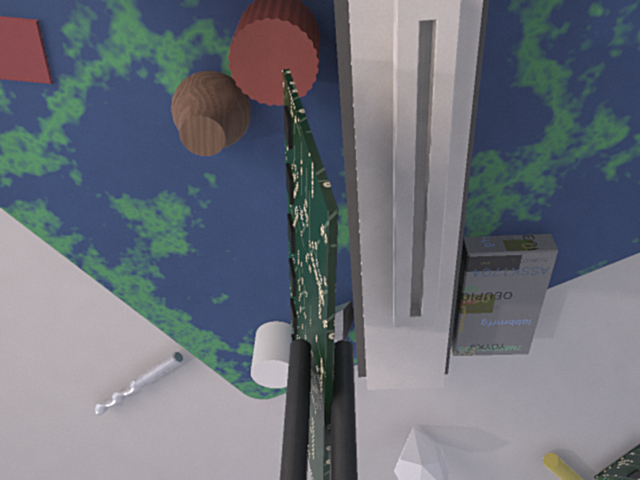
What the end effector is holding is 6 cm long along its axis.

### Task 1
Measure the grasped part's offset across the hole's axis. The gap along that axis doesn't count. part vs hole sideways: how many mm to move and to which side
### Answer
36.5 mm, right
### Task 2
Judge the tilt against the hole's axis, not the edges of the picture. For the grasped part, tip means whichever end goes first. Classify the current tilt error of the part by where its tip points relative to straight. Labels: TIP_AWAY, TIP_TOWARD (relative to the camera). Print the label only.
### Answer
TIP_AWAY
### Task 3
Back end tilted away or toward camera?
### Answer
toward
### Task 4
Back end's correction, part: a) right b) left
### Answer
b
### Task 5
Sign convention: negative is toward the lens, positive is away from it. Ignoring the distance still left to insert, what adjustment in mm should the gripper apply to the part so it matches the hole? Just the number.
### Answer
-5.6
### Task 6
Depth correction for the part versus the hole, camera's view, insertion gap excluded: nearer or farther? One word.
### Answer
nearer
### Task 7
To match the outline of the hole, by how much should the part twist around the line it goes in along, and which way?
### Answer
Anticlockwise, 5°.
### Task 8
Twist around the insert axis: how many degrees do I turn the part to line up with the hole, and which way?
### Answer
5°, counterclockwise
